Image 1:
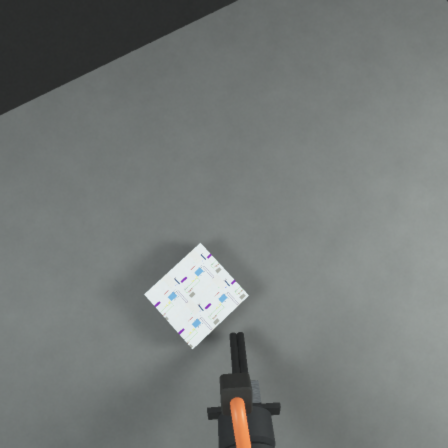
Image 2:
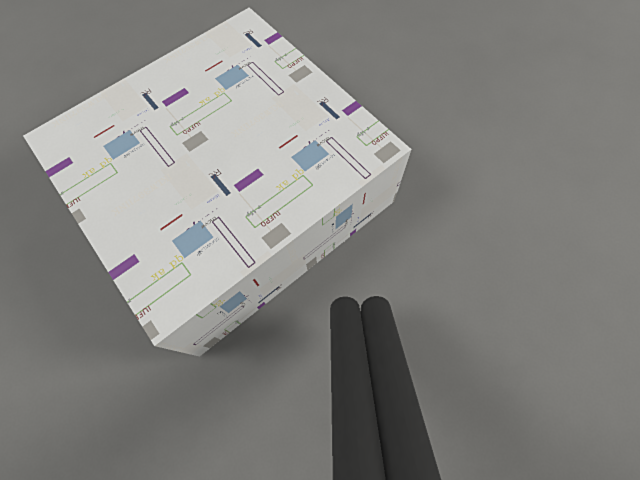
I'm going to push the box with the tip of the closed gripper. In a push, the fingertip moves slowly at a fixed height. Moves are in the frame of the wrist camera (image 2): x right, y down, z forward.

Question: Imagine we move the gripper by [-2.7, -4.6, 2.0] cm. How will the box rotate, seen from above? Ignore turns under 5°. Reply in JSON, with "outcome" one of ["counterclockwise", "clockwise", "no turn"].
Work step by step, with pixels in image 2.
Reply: The push goes from [359, 316] to [286, 193].
In image 2, it goes mostly up.
The center of mass is at [225, 171].
The push's line passes right of the center of mass.
Pushing up, right of the center of mass, turns it counterclockwise.
Answer: {"outcome": "counterclockwise"}

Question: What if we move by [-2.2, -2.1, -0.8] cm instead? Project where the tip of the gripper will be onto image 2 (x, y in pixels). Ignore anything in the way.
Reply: [295, 259]

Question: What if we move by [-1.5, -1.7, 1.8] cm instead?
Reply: [316, 264]

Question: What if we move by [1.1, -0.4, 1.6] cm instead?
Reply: [384, 298]

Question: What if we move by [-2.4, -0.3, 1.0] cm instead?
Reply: [292, 304]
